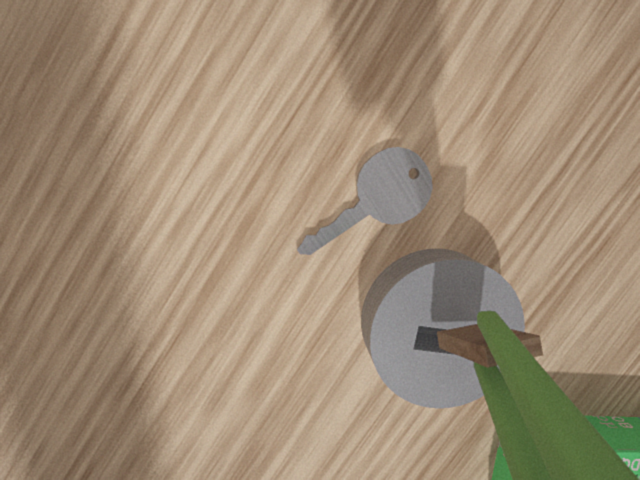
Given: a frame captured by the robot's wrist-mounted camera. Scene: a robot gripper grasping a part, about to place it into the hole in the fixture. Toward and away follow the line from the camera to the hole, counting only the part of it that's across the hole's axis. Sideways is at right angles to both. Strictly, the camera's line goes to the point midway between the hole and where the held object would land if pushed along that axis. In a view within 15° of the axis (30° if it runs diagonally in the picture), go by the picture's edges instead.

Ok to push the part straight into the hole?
No. Swing the part's rear end 14° to the left and 8° further from the camera, pivoting on its tip. Turn it 16° clockwise, as seen from its rear end. Move the part 5.7 mm to the left. Then push it straight in.
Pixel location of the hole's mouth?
(443, 341)
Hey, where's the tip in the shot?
(461, 335)
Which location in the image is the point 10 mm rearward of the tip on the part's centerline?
(477, 340)
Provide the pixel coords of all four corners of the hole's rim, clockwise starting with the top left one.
(418, 325), (474, 332), (468, 356), (413, 349)
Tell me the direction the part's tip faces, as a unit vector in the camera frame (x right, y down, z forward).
[-0.18, 0.07, 0.98]
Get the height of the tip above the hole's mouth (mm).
4.9 mm
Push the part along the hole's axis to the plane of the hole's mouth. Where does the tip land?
(455, 329)
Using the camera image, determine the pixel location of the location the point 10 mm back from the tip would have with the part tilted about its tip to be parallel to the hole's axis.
(474, 348)
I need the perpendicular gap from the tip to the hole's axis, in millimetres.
5.7 mm
